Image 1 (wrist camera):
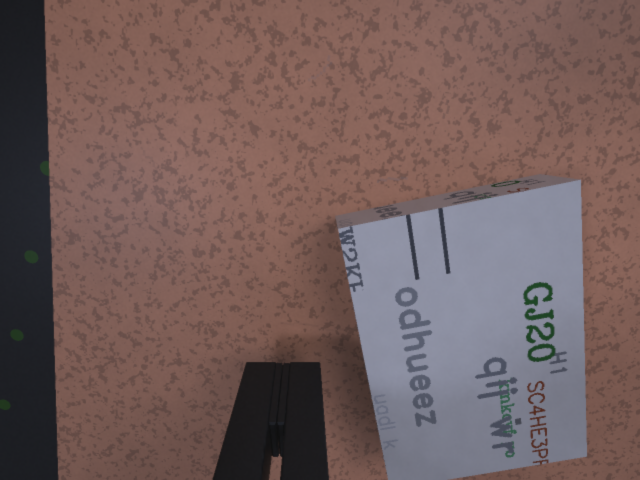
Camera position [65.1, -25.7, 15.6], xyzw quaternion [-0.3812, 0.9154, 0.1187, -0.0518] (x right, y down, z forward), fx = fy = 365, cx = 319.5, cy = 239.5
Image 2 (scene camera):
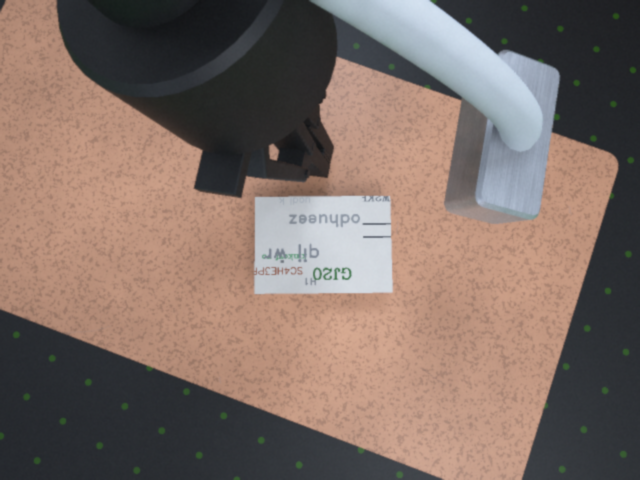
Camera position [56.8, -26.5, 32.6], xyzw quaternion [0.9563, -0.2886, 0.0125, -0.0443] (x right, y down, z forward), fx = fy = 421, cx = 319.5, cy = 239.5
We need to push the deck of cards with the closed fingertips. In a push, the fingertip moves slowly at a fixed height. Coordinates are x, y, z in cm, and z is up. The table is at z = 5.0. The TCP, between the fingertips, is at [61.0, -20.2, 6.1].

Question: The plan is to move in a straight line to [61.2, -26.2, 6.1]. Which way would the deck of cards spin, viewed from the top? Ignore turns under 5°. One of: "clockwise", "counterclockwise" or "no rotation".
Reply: clockwise

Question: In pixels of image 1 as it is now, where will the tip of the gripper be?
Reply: [435, 235]
